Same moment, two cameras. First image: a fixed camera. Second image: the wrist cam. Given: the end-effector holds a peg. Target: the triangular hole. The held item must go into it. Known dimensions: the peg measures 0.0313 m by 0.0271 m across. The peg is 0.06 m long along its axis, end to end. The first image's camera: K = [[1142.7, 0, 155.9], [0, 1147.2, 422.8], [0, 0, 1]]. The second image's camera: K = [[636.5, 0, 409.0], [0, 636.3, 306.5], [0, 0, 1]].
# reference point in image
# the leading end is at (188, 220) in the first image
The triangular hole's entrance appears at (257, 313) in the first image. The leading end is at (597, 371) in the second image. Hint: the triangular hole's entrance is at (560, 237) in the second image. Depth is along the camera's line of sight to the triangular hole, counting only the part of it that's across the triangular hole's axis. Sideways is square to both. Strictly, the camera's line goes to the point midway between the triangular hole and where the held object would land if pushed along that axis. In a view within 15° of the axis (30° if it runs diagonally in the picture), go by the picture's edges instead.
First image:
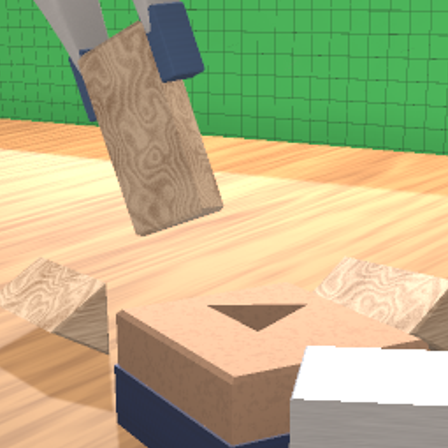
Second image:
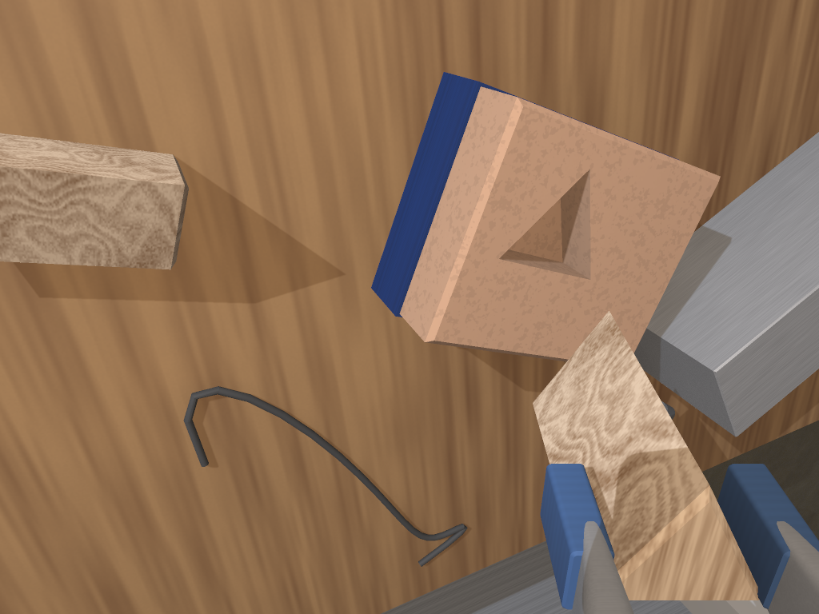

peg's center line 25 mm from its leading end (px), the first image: (163, 143)
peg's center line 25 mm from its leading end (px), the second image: (626, 435)
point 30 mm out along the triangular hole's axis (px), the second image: (632, 277)
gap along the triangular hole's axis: 34 mm
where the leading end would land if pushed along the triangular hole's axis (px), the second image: (524, 313)
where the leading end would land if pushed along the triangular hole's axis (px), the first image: (190, 323)
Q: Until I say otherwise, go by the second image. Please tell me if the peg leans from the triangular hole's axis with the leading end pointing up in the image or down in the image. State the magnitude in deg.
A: 14.5° up
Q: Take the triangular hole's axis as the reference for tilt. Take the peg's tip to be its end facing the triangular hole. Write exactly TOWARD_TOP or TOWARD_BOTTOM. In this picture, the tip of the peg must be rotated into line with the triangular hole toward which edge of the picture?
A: TOWARD_BOTTOM
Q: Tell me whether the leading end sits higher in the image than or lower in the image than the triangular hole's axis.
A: lower
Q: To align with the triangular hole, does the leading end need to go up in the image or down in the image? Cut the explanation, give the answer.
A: up
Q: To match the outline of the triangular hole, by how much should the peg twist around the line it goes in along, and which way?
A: Clockwise, 20.8°.
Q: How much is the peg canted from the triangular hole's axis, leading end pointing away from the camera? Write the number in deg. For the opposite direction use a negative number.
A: 18.2
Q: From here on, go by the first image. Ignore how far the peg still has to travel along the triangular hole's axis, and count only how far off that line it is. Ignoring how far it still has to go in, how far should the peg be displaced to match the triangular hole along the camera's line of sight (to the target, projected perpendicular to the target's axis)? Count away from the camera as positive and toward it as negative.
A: +10 mm
